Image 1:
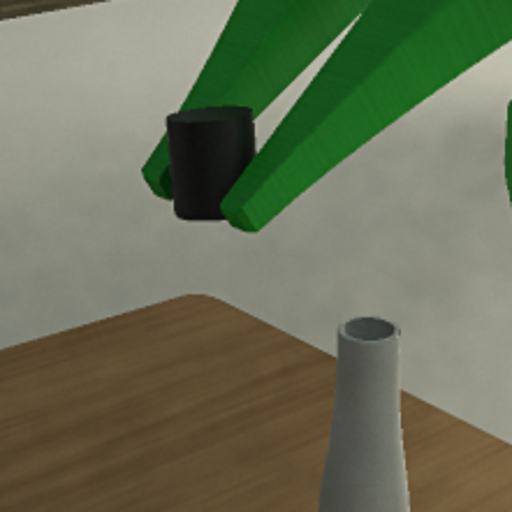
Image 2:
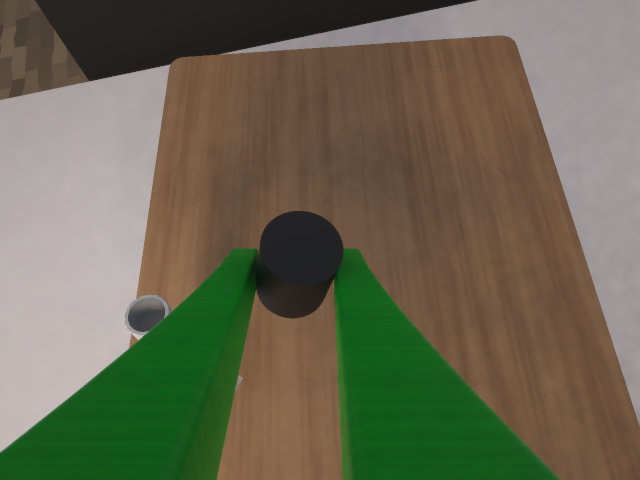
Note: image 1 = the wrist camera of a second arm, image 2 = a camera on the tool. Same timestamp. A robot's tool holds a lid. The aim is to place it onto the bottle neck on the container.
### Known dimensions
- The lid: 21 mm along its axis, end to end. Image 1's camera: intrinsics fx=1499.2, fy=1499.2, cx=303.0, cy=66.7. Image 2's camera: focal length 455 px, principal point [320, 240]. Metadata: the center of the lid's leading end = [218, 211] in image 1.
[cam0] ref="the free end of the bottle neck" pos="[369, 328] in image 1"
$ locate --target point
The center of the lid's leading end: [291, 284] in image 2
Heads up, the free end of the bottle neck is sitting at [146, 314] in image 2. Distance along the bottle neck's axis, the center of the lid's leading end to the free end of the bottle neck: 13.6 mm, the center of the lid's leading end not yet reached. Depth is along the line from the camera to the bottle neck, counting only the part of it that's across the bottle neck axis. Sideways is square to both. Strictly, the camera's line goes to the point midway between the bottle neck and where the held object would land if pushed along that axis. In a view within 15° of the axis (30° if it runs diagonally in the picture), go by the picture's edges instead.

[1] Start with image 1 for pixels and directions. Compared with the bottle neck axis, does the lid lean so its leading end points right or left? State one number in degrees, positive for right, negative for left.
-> 6
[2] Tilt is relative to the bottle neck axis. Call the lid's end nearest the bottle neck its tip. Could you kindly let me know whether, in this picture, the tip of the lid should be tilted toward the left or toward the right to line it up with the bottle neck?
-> The tip should be tilted toward the left.
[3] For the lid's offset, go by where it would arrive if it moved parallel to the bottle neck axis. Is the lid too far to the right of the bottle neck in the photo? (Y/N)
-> N
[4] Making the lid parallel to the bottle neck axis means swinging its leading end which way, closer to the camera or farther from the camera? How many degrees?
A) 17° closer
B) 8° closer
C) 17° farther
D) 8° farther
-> D
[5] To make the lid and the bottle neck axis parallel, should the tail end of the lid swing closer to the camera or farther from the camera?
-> closer
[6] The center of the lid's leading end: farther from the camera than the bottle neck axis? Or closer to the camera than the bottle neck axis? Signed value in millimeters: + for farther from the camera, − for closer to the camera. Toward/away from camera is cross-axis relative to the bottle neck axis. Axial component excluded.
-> 27.3
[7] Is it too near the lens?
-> No
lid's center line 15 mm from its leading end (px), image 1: [211, 141]
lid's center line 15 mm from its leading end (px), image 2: [298, 258]
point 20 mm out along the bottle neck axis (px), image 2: [119, 283]
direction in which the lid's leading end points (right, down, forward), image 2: [-0.17, 0.48, 0.86]
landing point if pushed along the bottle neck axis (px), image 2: [294, 305]
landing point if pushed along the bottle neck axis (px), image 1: [218, 270]
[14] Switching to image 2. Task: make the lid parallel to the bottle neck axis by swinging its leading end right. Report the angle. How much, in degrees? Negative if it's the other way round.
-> 7
